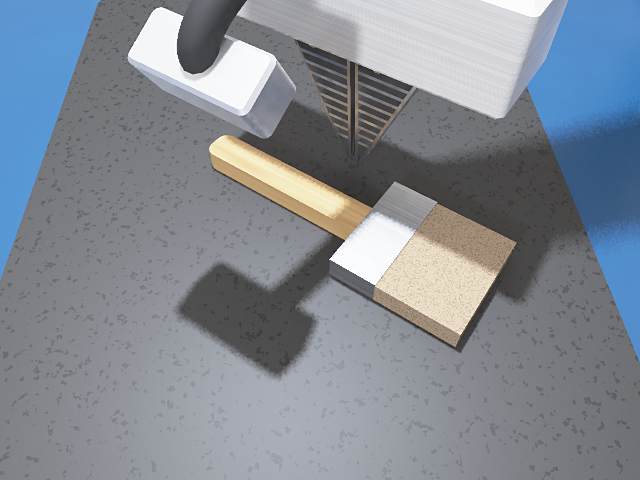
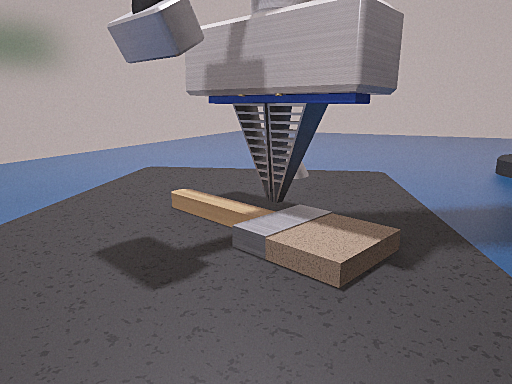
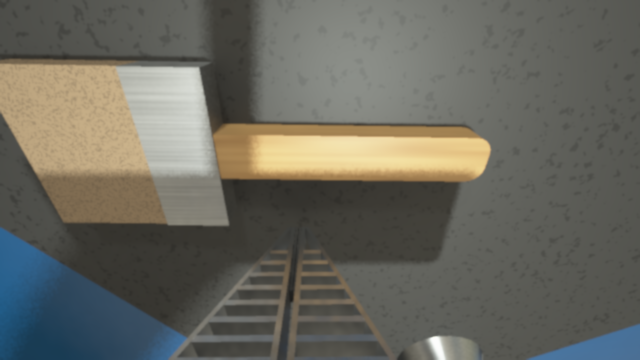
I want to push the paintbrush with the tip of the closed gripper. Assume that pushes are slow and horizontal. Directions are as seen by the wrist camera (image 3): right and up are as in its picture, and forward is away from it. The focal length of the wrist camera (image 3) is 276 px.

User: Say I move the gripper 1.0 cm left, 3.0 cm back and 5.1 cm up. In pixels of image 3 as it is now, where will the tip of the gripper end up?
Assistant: [264, 102]

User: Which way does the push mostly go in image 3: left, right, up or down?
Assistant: up

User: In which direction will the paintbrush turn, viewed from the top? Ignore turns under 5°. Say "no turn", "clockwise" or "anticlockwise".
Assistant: anticlockwise
